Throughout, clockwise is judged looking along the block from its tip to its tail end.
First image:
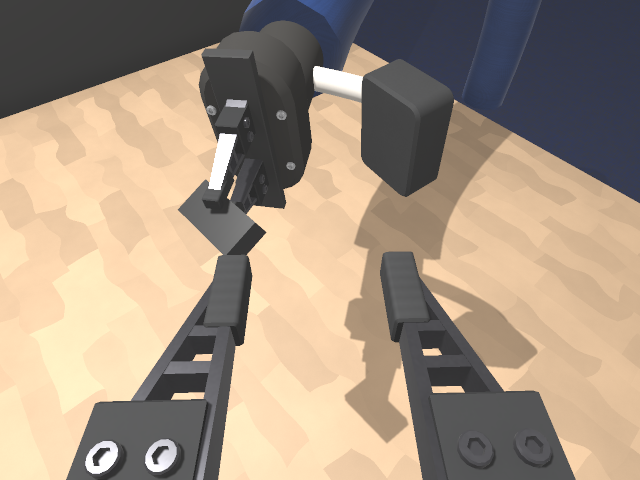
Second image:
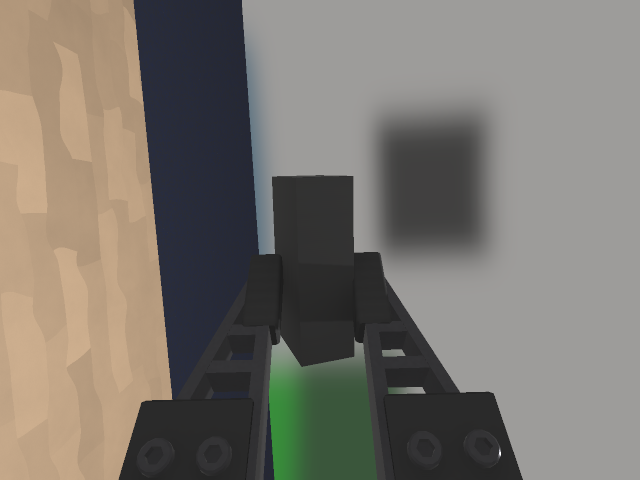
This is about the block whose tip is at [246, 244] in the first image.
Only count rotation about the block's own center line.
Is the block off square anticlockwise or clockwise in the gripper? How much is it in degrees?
19° anticlockwise
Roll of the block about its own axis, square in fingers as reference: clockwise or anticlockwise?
anticlockwise
